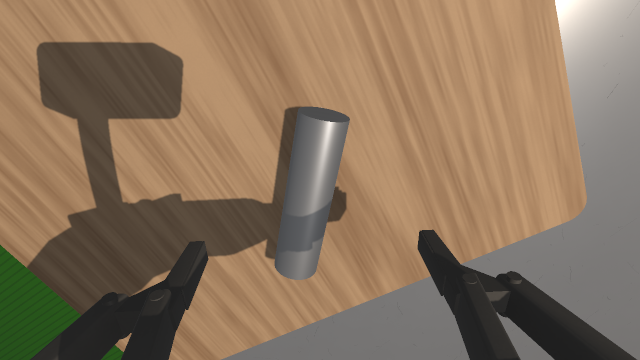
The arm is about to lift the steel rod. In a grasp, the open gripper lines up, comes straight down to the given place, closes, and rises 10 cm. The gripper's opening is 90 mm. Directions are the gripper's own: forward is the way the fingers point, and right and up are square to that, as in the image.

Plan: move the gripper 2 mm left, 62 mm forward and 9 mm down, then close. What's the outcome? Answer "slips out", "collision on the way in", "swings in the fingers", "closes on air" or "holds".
holds

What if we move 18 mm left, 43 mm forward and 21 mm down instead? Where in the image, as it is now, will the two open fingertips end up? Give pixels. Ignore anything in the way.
[200, 234] and [359, 226]

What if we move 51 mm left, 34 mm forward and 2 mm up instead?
[121, 211] and [299, 202]

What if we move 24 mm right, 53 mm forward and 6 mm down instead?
[274, 199] and [429, 192]
